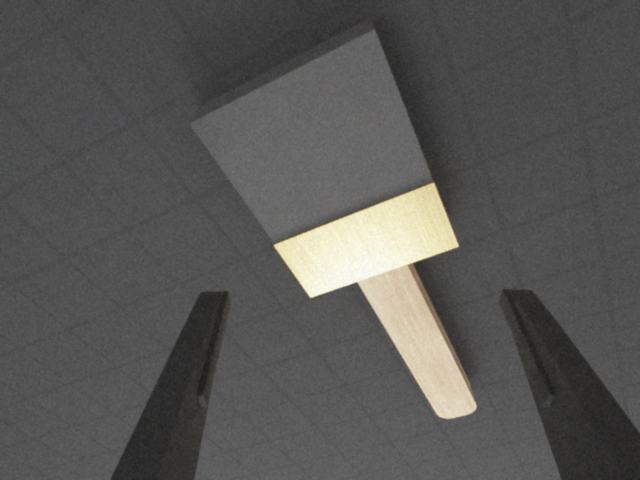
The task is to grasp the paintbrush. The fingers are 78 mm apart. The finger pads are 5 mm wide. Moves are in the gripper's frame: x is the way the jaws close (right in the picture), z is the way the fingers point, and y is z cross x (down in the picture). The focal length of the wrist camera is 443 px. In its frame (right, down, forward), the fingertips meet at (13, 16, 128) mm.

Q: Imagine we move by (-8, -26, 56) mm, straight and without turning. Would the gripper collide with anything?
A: Yes.

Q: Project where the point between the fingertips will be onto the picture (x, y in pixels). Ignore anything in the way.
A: (334, 129)

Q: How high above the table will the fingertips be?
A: -24 mm

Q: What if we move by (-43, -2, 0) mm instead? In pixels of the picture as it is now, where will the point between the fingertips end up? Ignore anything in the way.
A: (215, 292)

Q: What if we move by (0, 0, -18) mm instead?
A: (368, 344)

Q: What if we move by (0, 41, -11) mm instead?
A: (361, 409)
